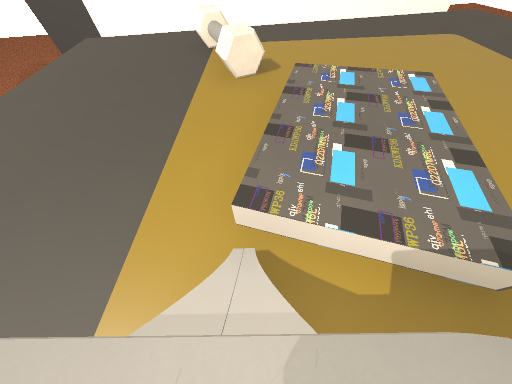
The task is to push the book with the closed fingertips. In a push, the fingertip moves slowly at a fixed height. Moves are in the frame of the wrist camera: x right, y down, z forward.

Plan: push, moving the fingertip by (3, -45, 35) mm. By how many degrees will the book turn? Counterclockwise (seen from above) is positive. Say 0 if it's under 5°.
-12

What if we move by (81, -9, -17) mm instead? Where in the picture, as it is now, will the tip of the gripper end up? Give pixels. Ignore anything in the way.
(415, 249)
